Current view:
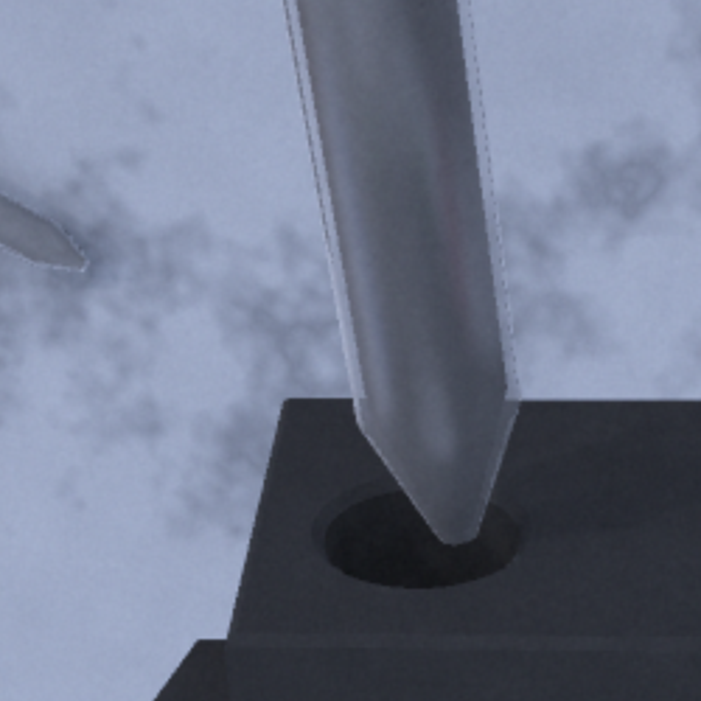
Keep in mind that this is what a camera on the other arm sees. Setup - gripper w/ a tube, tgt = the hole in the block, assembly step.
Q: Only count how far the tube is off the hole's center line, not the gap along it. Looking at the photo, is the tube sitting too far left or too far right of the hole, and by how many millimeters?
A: Too far right, 2 mm
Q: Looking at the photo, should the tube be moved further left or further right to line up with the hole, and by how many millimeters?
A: Further left, 2 mm
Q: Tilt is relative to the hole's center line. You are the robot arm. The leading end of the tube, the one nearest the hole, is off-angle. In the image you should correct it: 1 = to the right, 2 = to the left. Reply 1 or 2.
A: 2
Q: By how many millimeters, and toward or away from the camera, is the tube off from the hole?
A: 1 mm toward the camera.
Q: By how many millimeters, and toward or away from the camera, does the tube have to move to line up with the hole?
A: 1 mm away from the camera.
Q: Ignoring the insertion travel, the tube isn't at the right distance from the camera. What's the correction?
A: Move it farther from the camera.
